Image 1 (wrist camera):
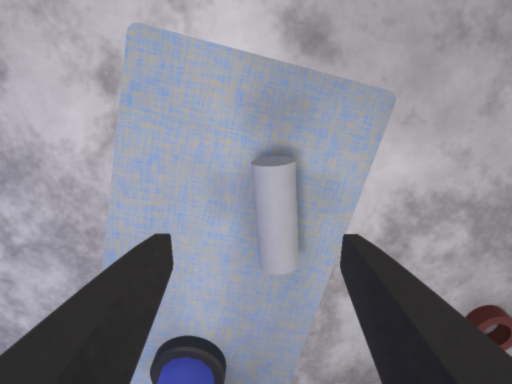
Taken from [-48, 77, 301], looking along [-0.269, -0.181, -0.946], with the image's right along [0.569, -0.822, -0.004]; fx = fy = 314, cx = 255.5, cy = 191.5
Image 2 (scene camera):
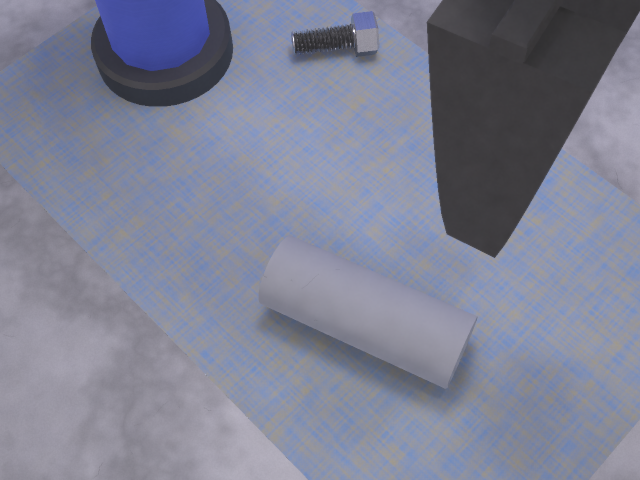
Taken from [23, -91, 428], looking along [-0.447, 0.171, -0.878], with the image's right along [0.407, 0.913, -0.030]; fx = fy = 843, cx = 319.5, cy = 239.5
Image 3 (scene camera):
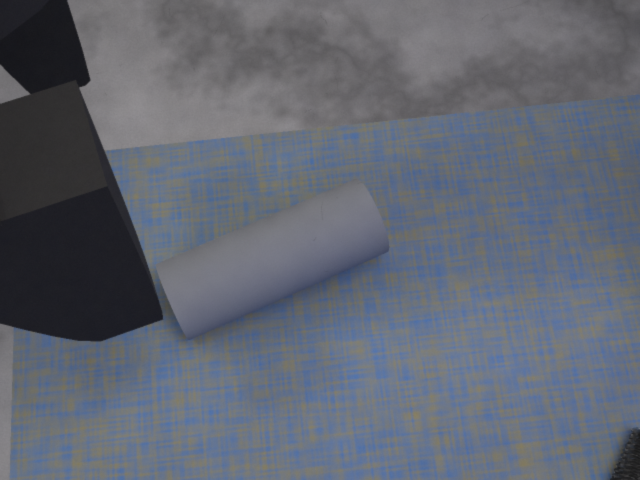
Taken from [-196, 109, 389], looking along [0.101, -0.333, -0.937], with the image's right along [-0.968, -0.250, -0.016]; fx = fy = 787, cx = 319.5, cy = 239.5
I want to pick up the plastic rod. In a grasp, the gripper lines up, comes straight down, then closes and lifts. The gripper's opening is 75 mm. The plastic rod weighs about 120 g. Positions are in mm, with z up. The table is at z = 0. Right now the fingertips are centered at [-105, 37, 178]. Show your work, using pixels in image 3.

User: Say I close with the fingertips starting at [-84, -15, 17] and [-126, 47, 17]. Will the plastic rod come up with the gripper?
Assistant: Open fingertips: [179, 222] and [223, 359]
Their height above the table: 17 mm
Way in: clear.
The fingers overlap it by 23 mm from their tips.
Width at the pads: 41 mm
Once gripped, the pads press on it head-on.
Weight: about 120 g
Center of mass: [273, 258], 39 mm horizontally from the middle of where it's gripped
The pads can hold that.
Answer: Yes.
